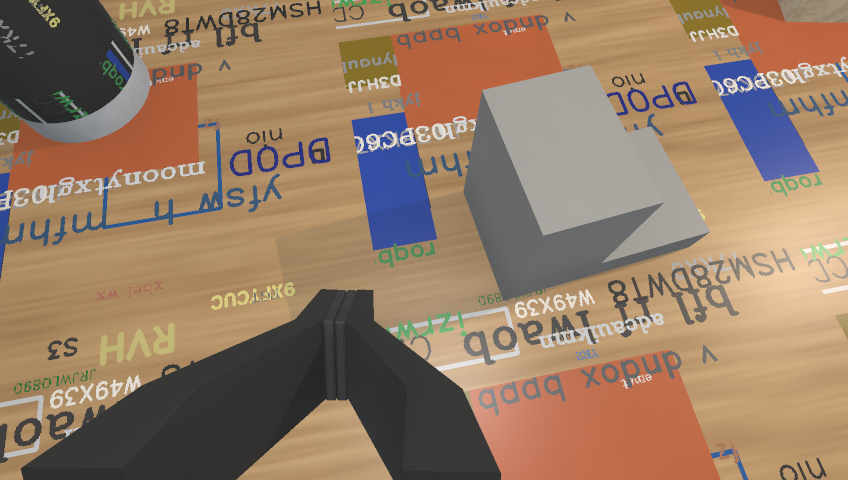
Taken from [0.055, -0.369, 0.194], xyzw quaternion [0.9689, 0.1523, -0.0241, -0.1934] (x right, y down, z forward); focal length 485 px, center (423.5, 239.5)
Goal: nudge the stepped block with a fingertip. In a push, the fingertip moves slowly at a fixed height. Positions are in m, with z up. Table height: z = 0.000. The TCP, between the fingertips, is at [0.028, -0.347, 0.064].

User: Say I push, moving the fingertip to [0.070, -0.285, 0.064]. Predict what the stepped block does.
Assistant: It slides along with almost no turn.
